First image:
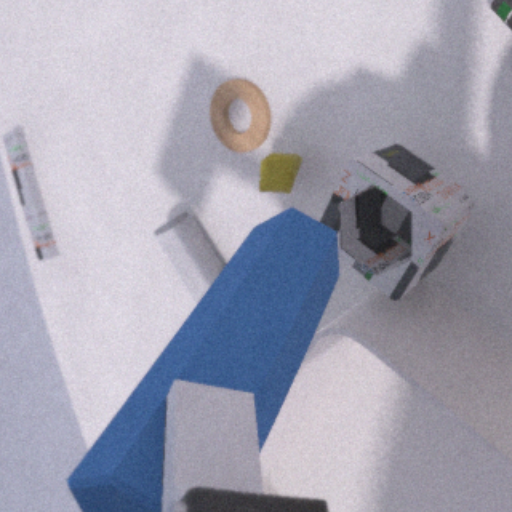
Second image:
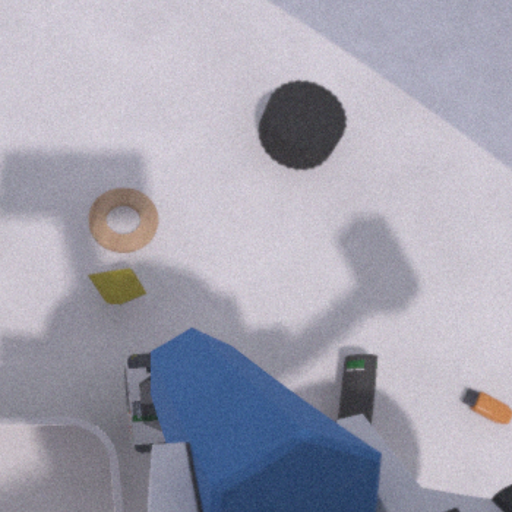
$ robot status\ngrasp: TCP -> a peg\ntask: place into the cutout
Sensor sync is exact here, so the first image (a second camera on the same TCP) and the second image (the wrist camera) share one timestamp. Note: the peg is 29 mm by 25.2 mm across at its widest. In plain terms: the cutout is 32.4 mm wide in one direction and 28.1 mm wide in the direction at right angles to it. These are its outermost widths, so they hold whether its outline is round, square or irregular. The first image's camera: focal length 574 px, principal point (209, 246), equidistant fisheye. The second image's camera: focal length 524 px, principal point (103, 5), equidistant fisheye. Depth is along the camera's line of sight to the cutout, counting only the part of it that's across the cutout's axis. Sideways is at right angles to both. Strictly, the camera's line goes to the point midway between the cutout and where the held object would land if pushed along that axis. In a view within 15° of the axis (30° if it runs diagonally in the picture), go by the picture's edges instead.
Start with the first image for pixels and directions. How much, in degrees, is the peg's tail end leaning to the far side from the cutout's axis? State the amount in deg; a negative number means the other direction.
-9
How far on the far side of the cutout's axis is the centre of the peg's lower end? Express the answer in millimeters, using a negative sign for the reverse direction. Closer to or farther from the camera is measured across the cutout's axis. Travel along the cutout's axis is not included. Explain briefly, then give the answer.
Tip at (297, 249), cutout at (374, 231)
Gap along the axis ≈ 35.5 mm
Pushed straight in, it lands at (357, 218)
Its miss has a component of 9.2 px to the far side
Scale that way ≈ 2.44 px/mm
Offset = 9.2 / 2.44 = 3.8 mm
Answer: 3.8
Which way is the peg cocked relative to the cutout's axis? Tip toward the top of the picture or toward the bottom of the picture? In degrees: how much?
19° up
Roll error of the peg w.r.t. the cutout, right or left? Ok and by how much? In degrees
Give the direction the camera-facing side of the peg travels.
4° right
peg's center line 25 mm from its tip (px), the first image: (270, 297)
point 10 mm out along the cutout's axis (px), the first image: (360, 239)
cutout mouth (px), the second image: (179, 399)
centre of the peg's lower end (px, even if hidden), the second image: (191, 369)
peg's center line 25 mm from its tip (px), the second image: (206, 391)
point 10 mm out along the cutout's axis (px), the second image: (183, 397)
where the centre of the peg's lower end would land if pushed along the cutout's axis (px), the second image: (176, 380)
